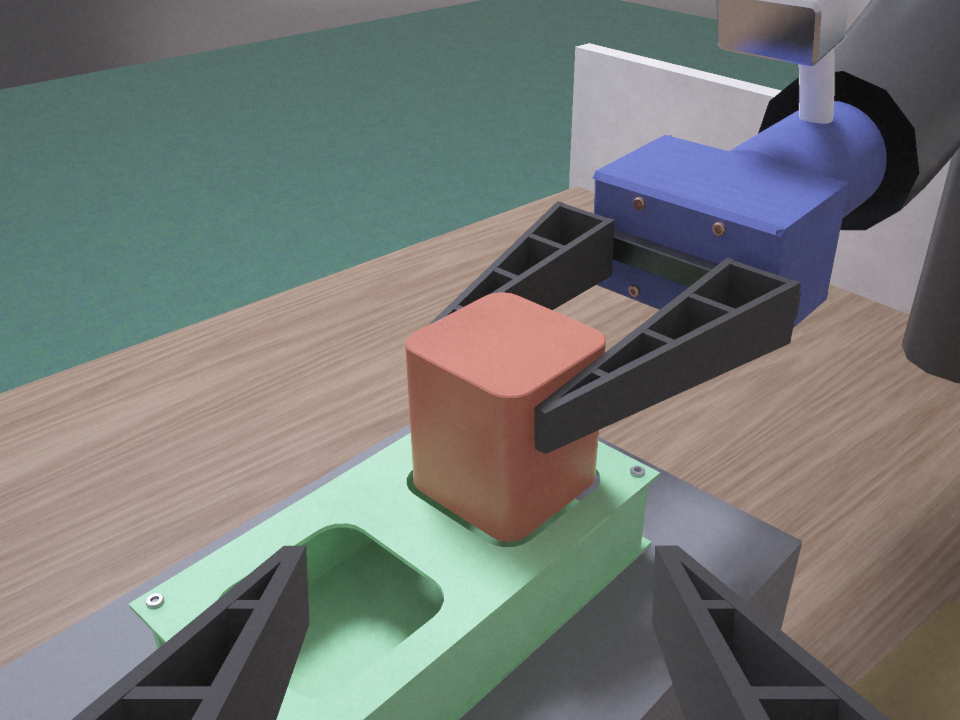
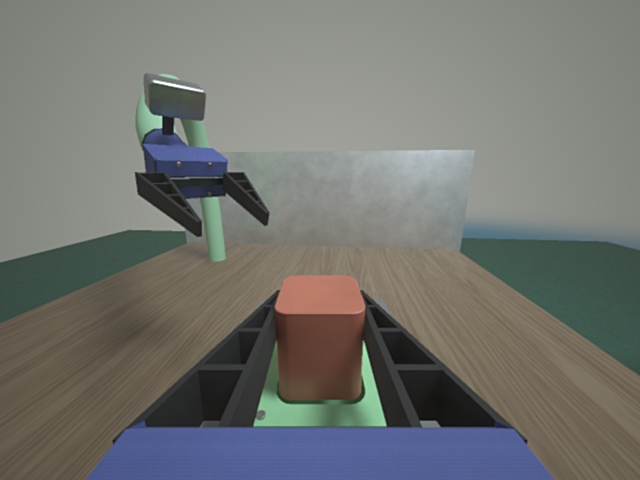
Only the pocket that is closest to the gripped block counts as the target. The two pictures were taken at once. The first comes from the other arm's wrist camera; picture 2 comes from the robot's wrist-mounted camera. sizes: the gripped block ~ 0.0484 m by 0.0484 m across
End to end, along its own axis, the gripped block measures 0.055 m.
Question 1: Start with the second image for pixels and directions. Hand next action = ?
It's lined up and straight, so slide it straight in.
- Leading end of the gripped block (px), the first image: (504, 478)
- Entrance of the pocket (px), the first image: (503, 478)
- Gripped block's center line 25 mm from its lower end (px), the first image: (505, 419)
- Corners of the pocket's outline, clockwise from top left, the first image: (393, 481), (498, 414), (612, 475), (509, 556)
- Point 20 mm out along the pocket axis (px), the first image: (503, 431)
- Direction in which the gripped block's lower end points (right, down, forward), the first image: [0.01, 0.84, 0.54]
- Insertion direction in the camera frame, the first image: [0.01, 0.84, 0.54]
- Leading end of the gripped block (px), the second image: (320, 368)
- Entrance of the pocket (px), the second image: (320, 368)
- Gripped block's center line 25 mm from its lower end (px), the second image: (320, 335)
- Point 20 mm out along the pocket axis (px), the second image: (320, 342)
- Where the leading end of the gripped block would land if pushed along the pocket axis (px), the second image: (320, 368)
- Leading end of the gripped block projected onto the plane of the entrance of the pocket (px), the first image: (504, 479)
